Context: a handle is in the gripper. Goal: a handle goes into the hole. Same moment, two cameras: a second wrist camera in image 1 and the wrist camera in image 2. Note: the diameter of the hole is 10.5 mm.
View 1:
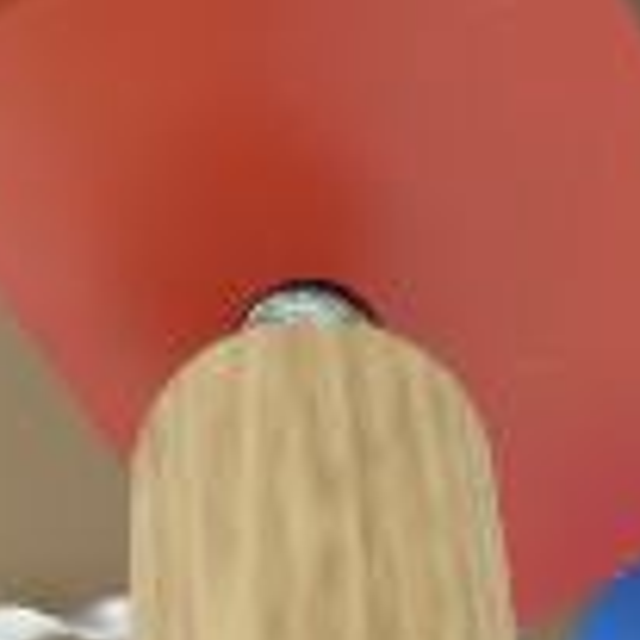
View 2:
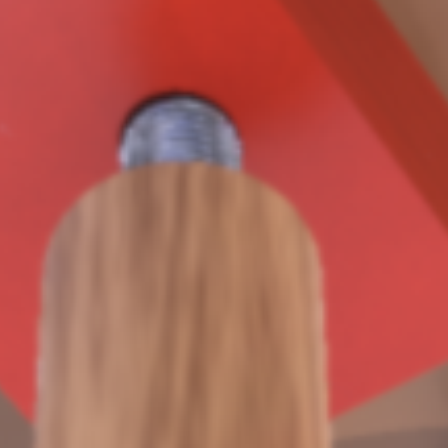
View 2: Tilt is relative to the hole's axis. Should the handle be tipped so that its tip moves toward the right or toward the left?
Its tip should move toward the right.
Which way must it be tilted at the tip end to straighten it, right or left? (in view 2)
right
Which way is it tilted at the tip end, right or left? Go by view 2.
left
